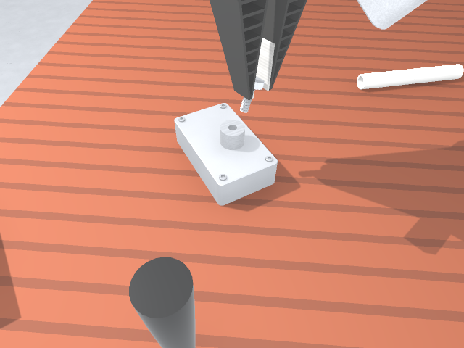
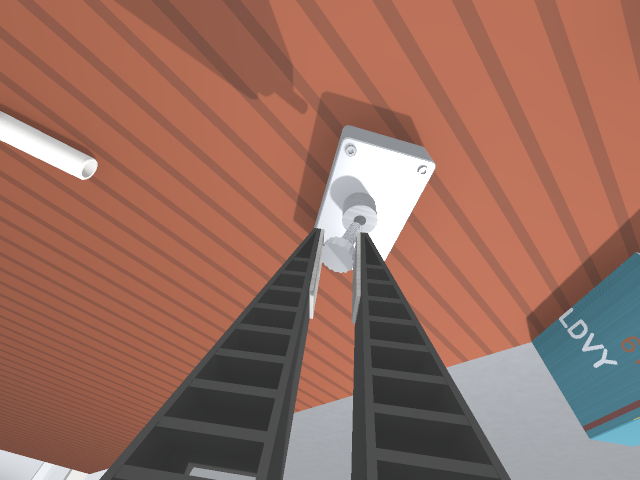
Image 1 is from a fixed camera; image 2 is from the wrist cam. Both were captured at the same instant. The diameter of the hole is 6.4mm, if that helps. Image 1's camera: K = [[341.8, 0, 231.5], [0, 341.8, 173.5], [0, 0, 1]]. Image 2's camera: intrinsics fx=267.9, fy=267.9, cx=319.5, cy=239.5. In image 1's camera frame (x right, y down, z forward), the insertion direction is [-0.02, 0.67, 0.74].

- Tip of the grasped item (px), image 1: (243, 110)
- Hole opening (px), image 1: (232, 127)
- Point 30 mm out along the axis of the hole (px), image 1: (233, 92)
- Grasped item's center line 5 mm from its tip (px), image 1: (245, 104)
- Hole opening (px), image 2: (359, 220)
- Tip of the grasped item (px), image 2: (356, 227)
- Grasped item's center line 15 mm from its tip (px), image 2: (344, 246)
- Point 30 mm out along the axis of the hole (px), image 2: (361, 258)
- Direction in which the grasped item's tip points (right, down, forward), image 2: [0.43, -0.54, 0.72]
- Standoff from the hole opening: 17.9 mm
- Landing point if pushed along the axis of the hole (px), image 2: (355, 207)
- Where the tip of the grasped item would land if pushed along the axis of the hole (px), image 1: (242, 131)
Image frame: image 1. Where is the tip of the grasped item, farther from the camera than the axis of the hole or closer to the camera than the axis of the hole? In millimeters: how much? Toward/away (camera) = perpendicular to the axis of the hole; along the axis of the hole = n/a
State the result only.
3.5 mm closer
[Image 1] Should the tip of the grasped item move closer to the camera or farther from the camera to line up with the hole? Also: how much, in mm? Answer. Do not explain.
3.5 mm farther
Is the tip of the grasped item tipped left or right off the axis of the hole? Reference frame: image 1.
Left
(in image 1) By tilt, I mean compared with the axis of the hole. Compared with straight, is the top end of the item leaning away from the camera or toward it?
Away
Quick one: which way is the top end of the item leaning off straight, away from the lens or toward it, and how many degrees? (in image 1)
Away from the lens, 15.0°
